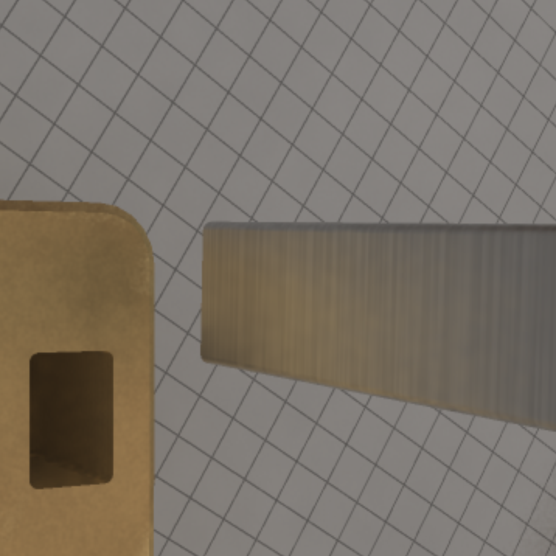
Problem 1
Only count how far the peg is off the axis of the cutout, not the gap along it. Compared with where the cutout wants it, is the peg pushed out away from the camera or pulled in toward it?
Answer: Pushed out
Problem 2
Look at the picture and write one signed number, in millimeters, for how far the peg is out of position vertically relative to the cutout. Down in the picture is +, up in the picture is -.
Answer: -20.7 mm
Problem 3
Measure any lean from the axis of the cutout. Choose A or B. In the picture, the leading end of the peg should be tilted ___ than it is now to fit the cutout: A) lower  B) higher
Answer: A
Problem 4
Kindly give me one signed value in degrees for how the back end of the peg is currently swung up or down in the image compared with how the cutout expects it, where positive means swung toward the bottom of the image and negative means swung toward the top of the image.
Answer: +2°
